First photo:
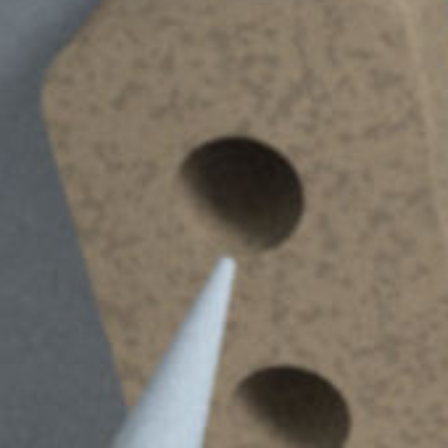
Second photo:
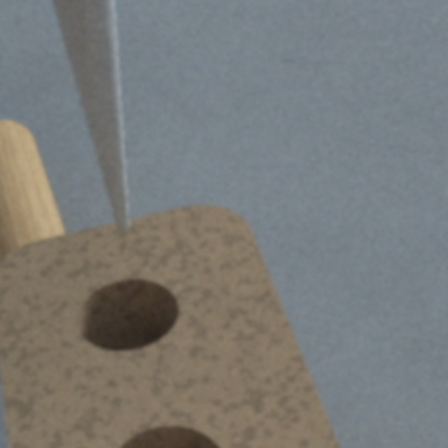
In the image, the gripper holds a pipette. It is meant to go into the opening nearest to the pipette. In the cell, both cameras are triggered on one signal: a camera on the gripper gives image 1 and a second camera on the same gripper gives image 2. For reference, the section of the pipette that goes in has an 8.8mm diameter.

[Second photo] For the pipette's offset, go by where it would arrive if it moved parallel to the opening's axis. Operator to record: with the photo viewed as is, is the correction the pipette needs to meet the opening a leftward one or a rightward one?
Leftward
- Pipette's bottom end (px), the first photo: (225, 265)
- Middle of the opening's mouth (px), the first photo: (237, 197)
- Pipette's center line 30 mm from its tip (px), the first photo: (162, 437)
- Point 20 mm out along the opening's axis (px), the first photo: (203, 284)
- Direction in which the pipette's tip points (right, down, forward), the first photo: [0.27, -0.49, 0.83]
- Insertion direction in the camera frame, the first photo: [0.27, -0.49, 0.83]
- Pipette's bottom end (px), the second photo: (122, 224)
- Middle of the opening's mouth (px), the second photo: (127, 314)
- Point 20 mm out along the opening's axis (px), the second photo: (106, 203)
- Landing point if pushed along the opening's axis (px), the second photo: (137, 312)
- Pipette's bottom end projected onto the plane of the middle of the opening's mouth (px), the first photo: (251, 196)
